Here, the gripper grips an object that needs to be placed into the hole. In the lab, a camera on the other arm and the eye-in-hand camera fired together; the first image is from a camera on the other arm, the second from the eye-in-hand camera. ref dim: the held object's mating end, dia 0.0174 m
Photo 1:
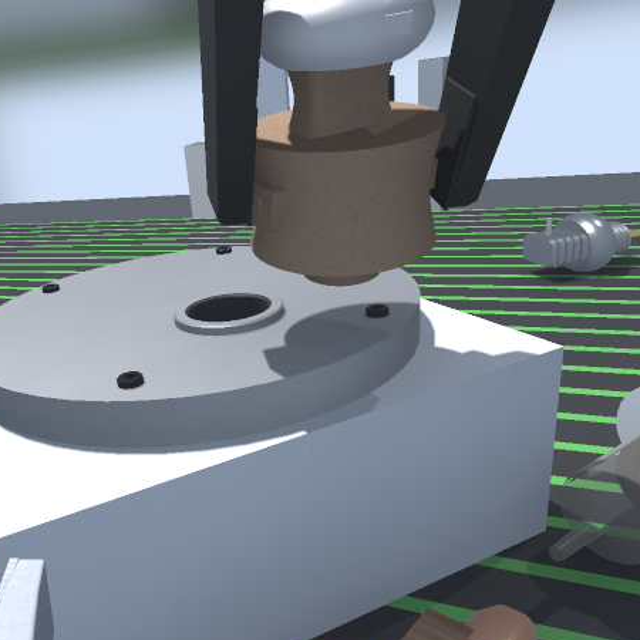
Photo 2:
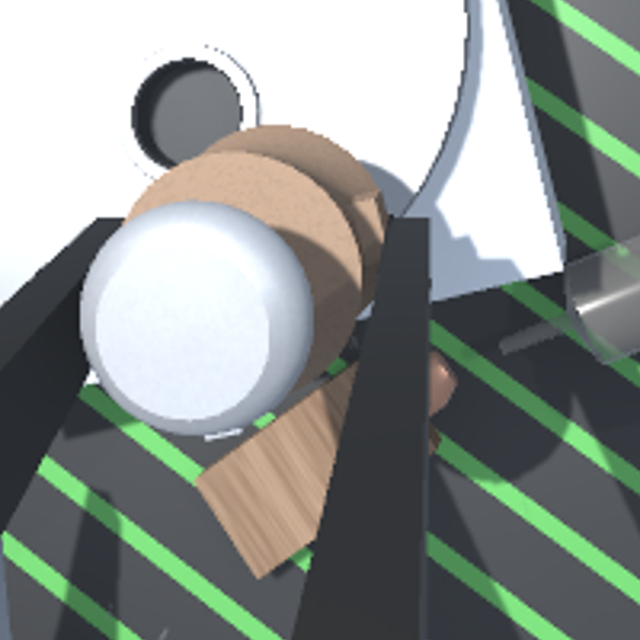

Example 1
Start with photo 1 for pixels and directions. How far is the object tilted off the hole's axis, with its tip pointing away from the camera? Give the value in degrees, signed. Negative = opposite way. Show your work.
If it were straight, the object would be seen about 74° from end-on
It's seen about 65° from end-on
Its rear end leans 74 - 65 = 9° toward the camera, so its tip points away from the camera
Answer: +9
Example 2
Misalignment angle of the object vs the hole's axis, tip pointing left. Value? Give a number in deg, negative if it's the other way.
+1
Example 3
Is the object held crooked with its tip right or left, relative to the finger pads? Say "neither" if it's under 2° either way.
Right
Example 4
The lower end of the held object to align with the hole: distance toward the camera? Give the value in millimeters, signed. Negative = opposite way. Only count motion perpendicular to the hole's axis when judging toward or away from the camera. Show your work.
Photo 1: tip at [341, 268], hole at [228, 306]
Photo 2: tip at [290, 224], hole at [186, 115]
Let g be the gap along the axis, d the offset away from photo 1's camera, and s the offset to the right in photo 1
s ≈ 26.0 mm
In photo 1 it looks 5.2 mm out along the axis: 0.95 g + 0.31 d - 0.03 s = 5.2
In photo 2 it looks 19.1 mm across the axis (down is positive): -0.96 d + 0.26 s = 19.1
Solving: g = 10.5 mm, d = -12.9 mm
Answer: -12.9
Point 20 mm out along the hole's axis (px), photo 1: [218, 224]
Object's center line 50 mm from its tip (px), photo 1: [340, 3]
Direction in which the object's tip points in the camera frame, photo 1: [0.11, 0.84, 0.53]
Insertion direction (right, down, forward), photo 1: [0.12, 0.92, 0.38]
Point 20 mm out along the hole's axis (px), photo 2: [147, 115]
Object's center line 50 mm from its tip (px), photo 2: [188, 325]
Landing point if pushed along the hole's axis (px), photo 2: [304, 219]
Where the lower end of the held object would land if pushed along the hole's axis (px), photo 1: [343, 314]
